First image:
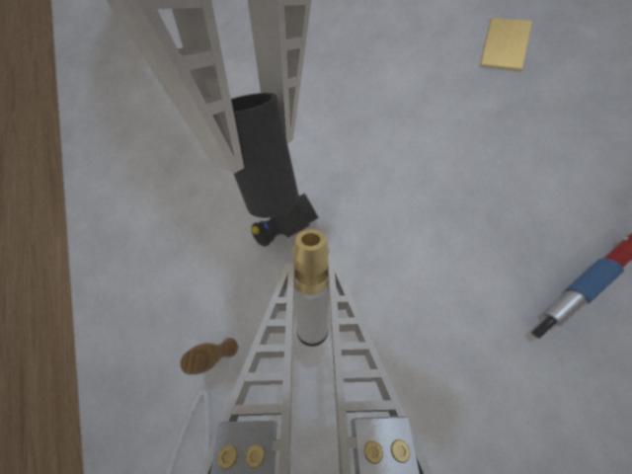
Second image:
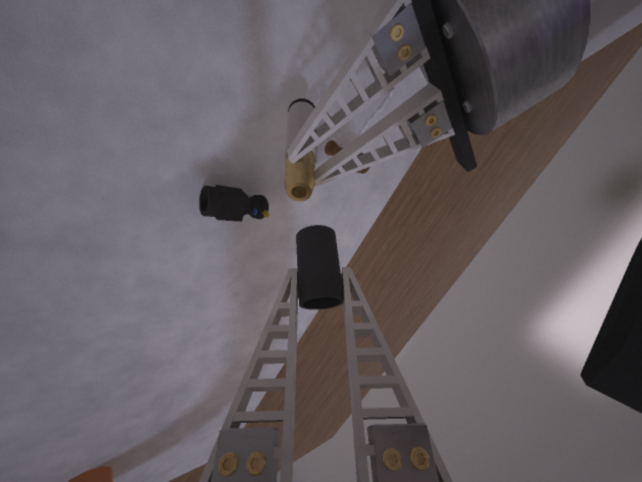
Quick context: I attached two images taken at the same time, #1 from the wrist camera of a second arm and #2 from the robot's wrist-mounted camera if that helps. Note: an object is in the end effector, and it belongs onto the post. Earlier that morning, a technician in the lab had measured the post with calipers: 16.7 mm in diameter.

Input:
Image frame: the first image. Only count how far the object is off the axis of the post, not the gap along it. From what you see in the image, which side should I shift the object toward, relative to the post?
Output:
The right

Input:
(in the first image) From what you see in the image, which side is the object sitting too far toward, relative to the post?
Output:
The left

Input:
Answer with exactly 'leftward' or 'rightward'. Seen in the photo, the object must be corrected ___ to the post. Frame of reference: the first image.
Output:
rightward

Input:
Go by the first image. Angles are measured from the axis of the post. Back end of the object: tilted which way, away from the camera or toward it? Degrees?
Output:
Away from the camera, 2°

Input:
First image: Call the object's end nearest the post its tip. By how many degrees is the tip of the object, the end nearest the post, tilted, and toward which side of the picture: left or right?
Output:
8° to the right

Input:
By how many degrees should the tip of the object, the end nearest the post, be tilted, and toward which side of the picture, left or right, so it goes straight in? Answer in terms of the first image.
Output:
8° to the left

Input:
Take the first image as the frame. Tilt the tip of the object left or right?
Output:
Left
